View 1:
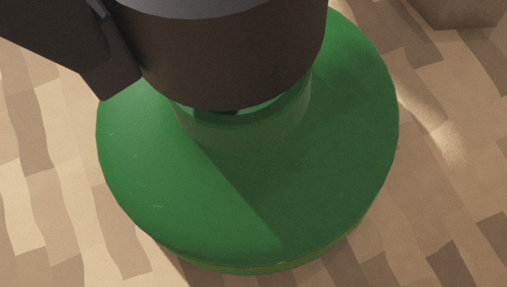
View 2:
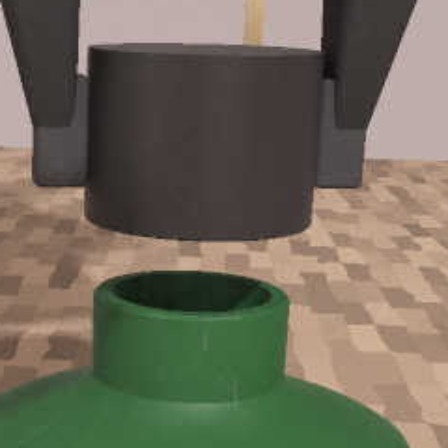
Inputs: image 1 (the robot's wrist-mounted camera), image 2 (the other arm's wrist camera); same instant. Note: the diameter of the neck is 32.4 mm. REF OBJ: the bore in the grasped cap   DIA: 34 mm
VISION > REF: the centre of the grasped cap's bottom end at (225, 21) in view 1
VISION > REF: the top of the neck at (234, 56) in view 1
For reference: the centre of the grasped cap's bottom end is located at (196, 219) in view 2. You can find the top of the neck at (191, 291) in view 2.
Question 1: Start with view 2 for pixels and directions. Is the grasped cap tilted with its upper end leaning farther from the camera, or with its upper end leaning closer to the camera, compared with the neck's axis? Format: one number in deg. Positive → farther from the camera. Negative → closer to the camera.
0.0

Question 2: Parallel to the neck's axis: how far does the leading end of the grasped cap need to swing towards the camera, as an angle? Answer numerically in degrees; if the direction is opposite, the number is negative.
0.0

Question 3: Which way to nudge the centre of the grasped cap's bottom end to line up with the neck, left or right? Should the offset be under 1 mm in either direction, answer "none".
none
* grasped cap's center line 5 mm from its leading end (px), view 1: (222, 5)
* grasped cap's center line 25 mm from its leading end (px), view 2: (204, 61)
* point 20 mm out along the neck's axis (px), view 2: (196, 170)
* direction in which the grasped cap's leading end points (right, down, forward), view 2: [-0.02, 0.96, 0.29]
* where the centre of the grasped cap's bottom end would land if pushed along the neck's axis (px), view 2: (193, 291)
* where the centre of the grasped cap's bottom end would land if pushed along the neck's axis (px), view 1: (232, 56)
